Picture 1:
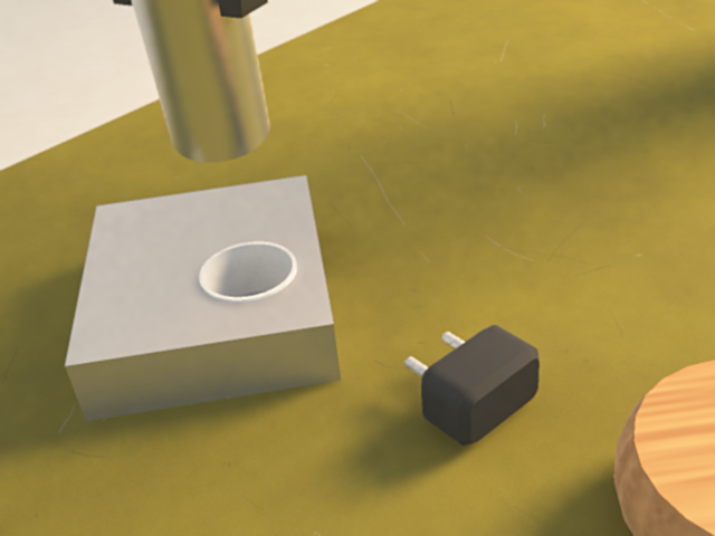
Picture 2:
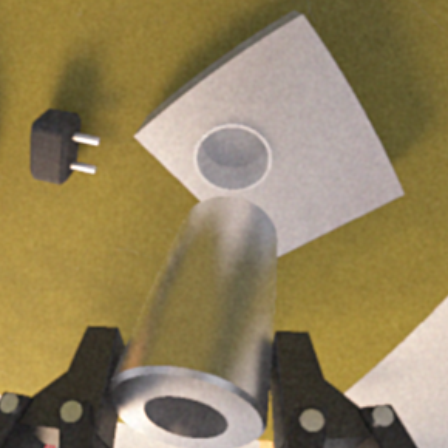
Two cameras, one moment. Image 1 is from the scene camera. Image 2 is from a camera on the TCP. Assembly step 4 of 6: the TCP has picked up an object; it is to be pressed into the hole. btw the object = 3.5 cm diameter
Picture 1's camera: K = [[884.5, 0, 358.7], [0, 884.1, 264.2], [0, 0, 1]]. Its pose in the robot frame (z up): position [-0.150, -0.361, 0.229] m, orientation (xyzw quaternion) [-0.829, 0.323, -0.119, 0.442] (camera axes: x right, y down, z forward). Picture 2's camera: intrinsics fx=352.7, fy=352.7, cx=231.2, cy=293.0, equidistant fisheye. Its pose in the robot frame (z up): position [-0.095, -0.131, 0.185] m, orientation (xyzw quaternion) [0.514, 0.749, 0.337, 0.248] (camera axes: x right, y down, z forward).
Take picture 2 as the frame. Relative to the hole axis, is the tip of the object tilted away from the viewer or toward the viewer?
away
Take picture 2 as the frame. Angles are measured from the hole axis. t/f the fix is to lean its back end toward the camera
false
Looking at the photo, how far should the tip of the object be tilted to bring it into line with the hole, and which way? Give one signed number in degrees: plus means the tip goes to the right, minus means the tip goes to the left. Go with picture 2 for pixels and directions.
-6°
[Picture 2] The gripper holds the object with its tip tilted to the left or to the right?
The tip is tilted to the right.
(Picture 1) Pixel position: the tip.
[220, 130]
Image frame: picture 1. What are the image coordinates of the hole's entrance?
[247, 269]
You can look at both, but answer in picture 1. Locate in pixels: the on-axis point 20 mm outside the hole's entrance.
[239, 227]
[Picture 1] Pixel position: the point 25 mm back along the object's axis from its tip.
[206, 70]
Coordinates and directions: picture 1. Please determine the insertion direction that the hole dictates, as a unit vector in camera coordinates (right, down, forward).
[0.09, 0.81, 0.58]
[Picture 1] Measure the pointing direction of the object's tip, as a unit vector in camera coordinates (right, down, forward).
[0.07, 0.69, 0.72]
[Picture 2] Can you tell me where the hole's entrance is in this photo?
[232, 160]
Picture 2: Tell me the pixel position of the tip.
[228, 240]
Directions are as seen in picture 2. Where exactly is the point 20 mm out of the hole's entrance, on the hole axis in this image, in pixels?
[231, 180]
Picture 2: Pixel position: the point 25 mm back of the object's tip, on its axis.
[217, 284]
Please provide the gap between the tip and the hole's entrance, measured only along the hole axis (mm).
60.8
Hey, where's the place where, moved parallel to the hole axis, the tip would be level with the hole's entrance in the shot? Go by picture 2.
[232, 160]
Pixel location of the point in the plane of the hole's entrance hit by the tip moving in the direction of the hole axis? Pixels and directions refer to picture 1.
[248, 269]
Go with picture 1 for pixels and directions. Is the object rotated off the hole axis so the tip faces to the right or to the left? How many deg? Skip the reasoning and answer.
1° right
